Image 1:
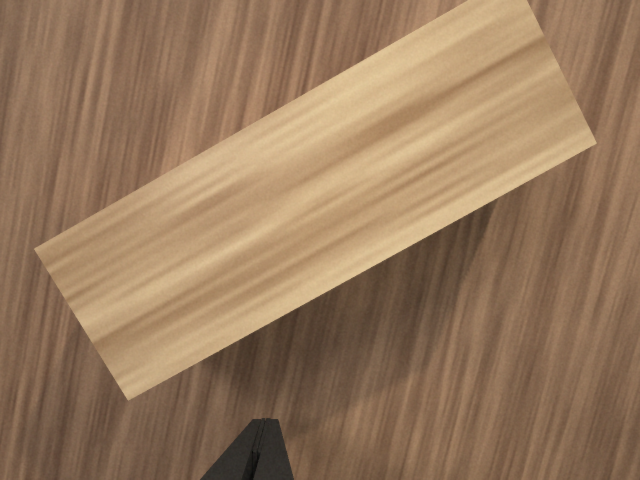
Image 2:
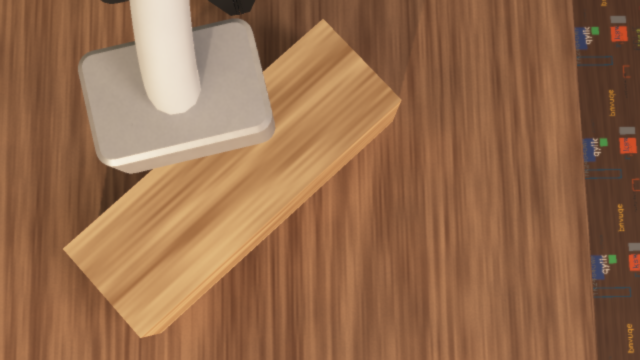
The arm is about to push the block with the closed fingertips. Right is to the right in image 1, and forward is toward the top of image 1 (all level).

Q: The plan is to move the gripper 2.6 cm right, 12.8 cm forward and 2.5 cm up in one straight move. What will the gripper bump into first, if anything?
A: The block

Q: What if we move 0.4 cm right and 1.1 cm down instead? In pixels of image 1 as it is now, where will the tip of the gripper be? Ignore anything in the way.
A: [281, 414]
